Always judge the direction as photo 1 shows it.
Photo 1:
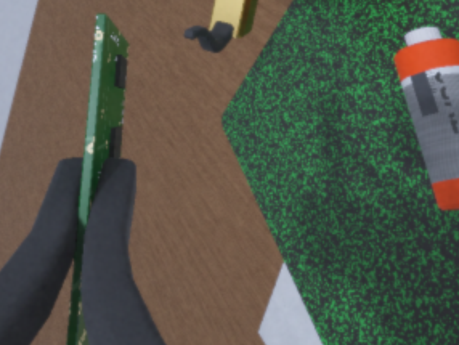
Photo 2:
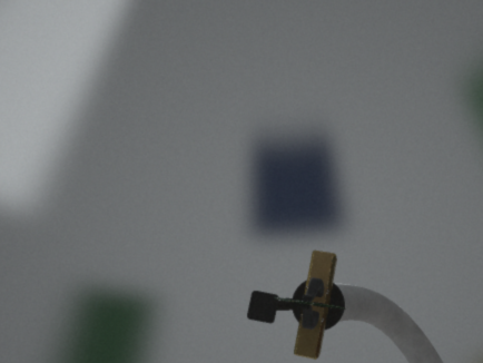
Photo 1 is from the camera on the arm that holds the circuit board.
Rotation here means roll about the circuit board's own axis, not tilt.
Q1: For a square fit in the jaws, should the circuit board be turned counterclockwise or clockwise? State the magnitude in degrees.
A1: Counterclockwise, 2.1 degrees
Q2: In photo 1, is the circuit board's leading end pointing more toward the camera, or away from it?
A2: Away
